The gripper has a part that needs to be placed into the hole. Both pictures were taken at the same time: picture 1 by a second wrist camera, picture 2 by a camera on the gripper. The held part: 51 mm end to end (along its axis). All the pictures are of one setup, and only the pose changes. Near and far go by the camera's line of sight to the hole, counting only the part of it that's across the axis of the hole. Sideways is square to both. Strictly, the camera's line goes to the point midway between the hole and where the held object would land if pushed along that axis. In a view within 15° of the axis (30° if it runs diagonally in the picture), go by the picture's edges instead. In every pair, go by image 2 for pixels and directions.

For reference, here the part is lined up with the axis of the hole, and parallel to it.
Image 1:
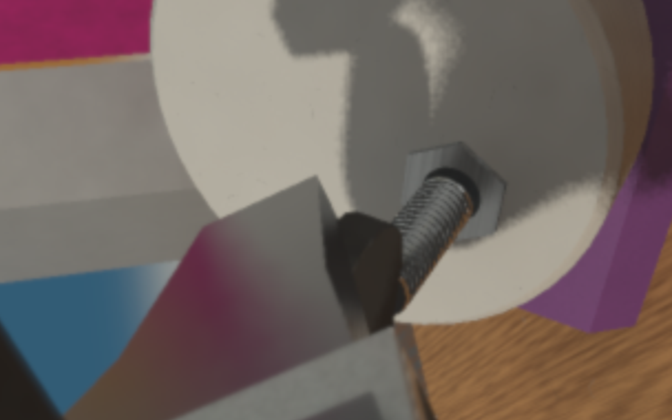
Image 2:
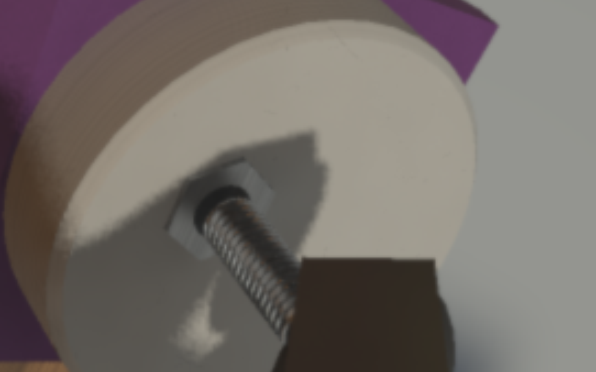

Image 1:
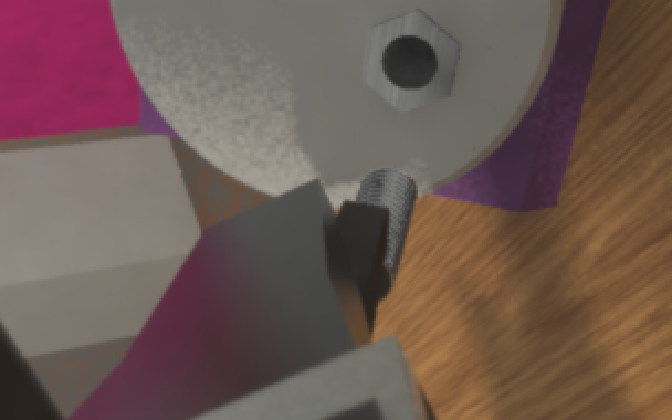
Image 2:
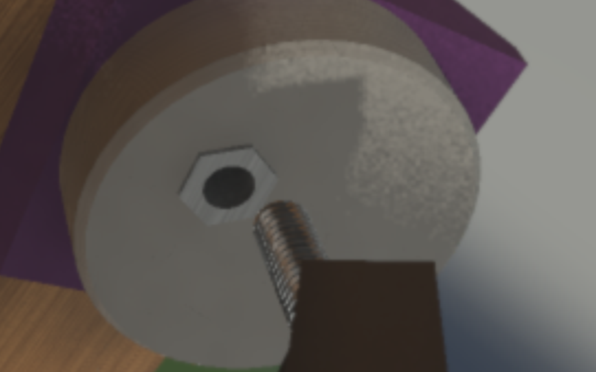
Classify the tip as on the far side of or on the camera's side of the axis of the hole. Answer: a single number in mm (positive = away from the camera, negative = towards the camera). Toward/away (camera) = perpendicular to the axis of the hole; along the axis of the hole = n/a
-12

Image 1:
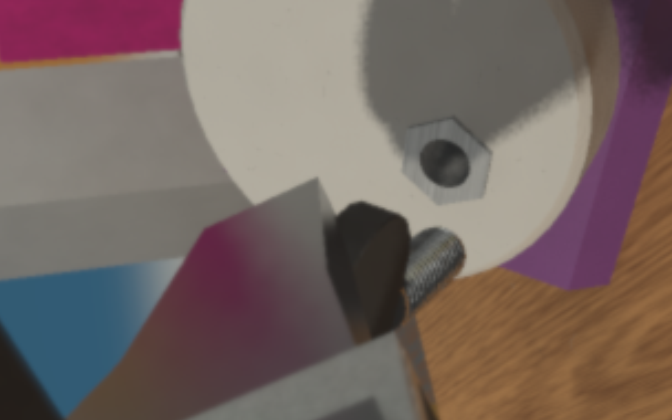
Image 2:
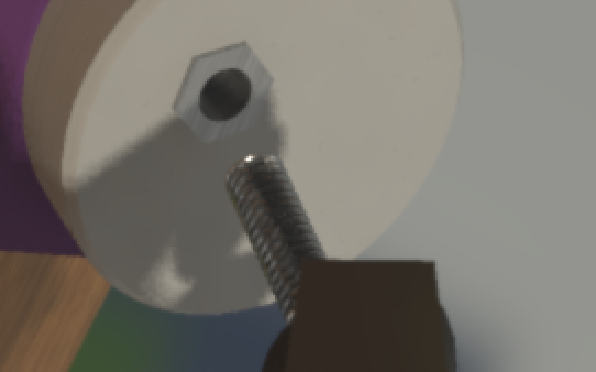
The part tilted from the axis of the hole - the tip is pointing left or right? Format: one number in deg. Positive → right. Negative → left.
+13
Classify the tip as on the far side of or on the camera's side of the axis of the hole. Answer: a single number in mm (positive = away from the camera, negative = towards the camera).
-8

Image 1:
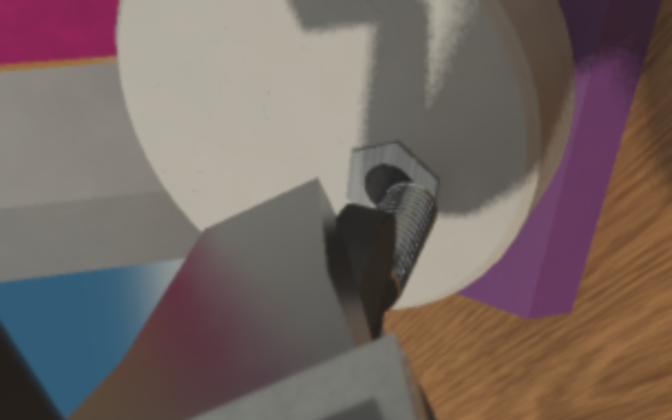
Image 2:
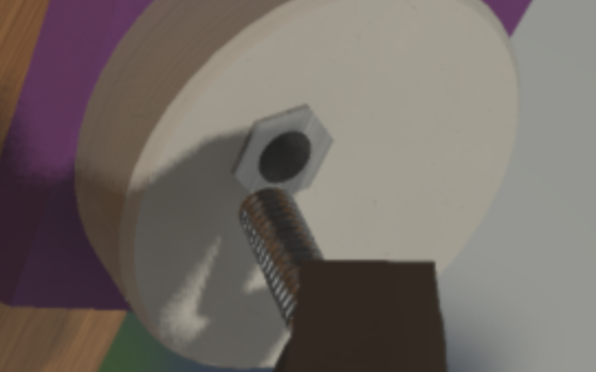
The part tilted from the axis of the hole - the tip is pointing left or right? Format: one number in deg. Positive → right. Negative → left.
+10
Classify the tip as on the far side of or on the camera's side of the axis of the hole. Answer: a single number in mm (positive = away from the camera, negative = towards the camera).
-4

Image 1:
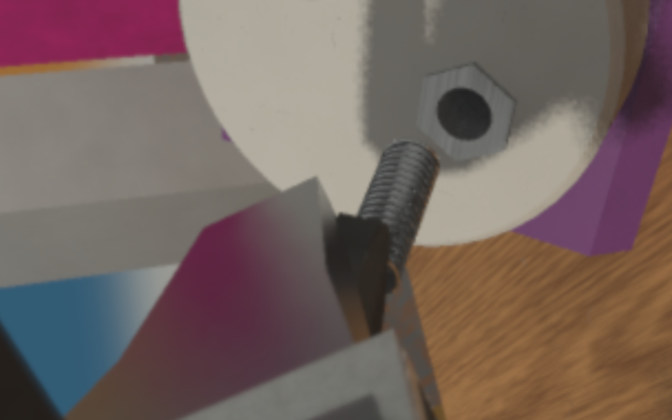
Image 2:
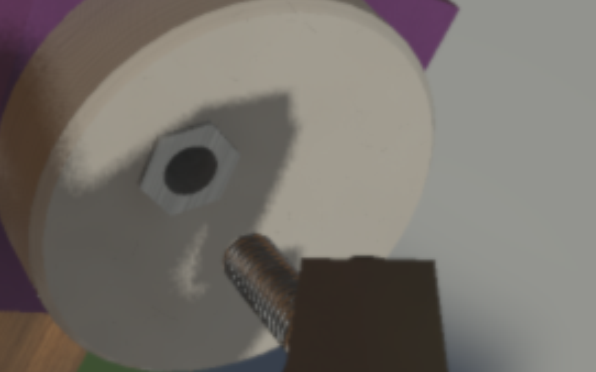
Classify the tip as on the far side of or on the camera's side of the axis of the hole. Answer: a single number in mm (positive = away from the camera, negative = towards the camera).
+2
